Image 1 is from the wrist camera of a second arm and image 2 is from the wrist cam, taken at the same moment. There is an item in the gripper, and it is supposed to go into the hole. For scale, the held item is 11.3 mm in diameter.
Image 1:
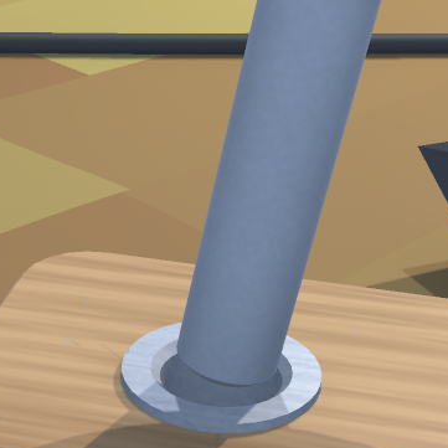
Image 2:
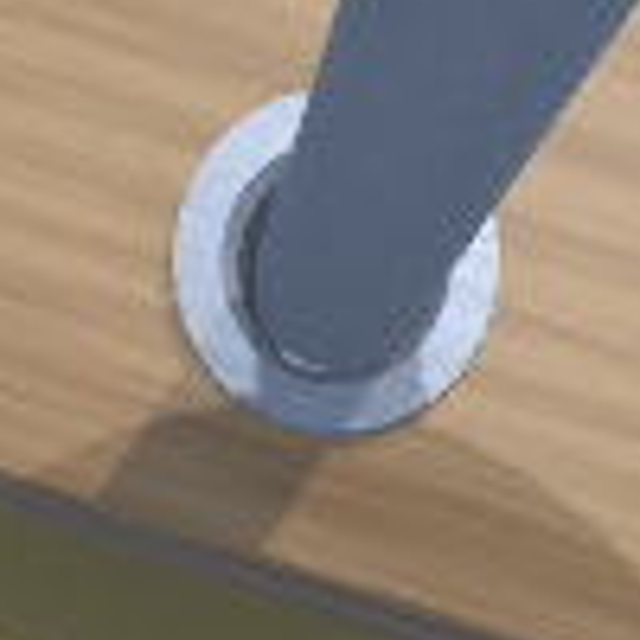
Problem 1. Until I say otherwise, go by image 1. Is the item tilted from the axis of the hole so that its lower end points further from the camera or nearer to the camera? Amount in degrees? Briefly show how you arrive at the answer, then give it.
If it were straight, the item would be seen about 59° from end-on
It's seen about 61° from end-on
Its top leans 61 - 59 = 2° further from the camera, so its lower end points nearer to the camera
So: 2° nearer
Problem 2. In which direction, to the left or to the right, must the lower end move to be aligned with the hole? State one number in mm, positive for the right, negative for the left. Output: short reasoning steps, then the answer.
Lower end at (224, 365), hole at (221, 368)
Gap along the axis ≈ 1.8 mm
Pushed straight in, it lands at (223, 379)
Its miss has a component of 2.8 px to the right
Scale that way ≈ 8.94 px/mm
Offset = 2.8 / 8.94 = 0.3 mm
So: -0.3
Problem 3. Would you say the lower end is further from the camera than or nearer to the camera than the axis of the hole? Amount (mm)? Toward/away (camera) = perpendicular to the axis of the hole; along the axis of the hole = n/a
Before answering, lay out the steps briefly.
Image 1: lower end at (224, 365), hole at (221, 368)
Image 2: lower end at (335, 289), hole at (335, 263)
Let g be the gap along the axis, d the offset away from image 1's camera, and s the offset to the right in image 1
s ≈ 0.3 mm
In image 1 it looks 0.4 mm out along the axis: 0.86 g + 0.52 d = 0.4
In image 2 it looks -1.6 mm out along the axis: 0.29 g + 0.94 d - 0.18 s = -1.6
Solving: g = 1.8 mm, d = -2.2 mm
So: 2.2 mm nearer
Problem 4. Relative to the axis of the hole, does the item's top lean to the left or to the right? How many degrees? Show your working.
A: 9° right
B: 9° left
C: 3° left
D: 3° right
Lower end at (224, 365)
30 mm back along its center line: (291, 106)
If it were straight, that would be at (241, 101)
The difference has a component of 49.9 px to the right
At about 10.22 px/mm, that's 49.9 / 10.22 = 4.9 mm
Its top leans asin(4.9 / 30) = 9° that way, so its lower end points to the left
So: A
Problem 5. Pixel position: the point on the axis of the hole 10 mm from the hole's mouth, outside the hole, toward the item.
(226, 289)
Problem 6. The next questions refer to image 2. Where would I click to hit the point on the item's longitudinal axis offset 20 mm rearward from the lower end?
(388, 181)
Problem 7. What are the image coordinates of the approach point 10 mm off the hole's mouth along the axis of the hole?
(333, 211)
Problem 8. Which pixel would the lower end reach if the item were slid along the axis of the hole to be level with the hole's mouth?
(335, 297)
